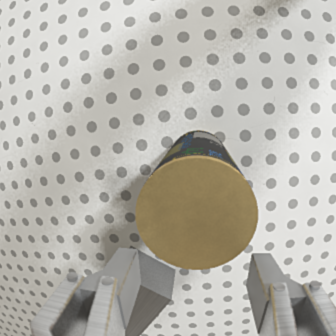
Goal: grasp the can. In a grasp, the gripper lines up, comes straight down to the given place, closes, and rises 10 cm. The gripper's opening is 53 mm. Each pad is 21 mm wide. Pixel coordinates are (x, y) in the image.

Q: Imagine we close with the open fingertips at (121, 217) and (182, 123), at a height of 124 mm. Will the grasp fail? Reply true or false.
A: true
